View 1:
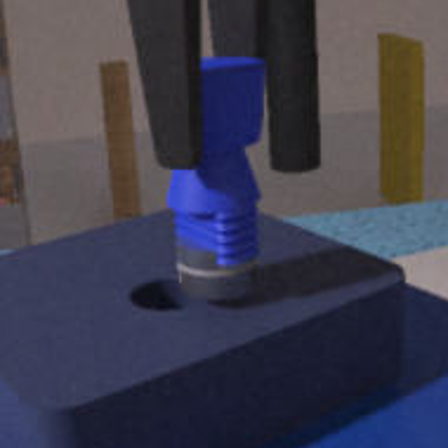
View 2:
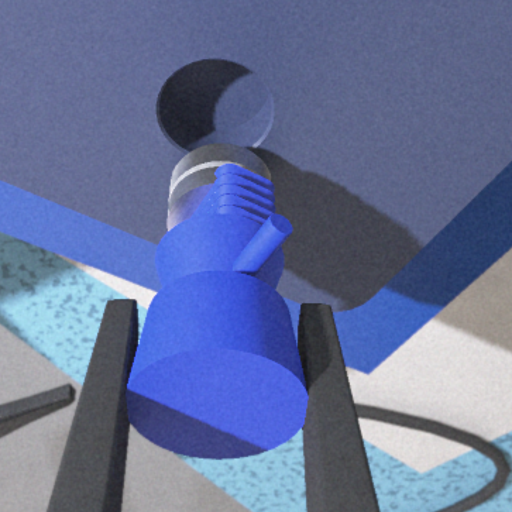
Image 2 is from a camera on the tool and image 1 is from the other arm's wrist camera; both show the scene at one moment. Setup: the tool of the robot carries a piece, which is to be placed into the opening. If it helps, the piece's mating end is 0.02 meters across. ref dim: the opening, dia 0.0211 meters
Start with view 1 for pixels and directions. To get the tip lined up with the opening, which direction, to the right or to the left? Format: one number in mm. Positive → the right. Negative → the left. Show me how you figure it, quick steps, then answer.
Tip at (220, 284), opening at (171, 292)
Gap along the axis ≈ 3.6 mm
Pushed straight in, it lands at (220, 297)
Its miss has a component of 49.0 px to the right
Scale that way ≈ 3.92 px/mm
Offset = 49.0 / 3.92 = 12.5 mm
=> -12.5
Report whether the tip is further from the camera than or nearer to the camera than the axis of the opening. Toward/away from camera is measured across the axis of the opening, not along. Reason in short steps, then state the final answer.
View 1: tip at (220, 284), opening at (171, 292)
View 2: tip at (221, 183), opening at (215, 112)
Let g be the gap along the axis, d the offset away from view 1's camera, and s the offset to the right in view 1
s ≈ 12.5 mm
In view 1 it looks 0.8 mm out along the axis: 0.92 g + 0.4 d - 0.01 s = 0.8
In view 2 it looks 1.7 mm across the axis (right is positive): 0.85 d + 0.53 s = 1.7
Solving: g = 3.5 mm, d = -5.8 mm
=> Nearer
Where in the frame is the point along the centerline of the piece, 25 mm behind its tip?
(213, 188)
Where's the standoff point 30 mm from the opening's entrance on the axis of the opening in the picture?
(161, 180)
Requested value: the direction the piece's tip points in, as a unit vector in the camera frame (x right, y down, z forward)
[0.05, 0.94, 0.34]
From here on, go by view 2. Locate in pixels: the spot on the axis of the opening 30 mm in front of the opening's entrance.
(211, 217)
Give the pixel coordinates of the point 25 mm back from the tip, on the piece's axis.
(219, 272)
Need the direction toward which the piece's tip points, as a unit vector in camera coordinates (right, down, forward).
[0.02, -0.74, 0.67]
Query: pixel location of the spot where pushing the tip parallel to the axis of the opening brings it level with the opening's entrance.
(221, 172)
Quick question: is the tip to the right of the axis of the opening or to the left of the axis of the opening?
Right
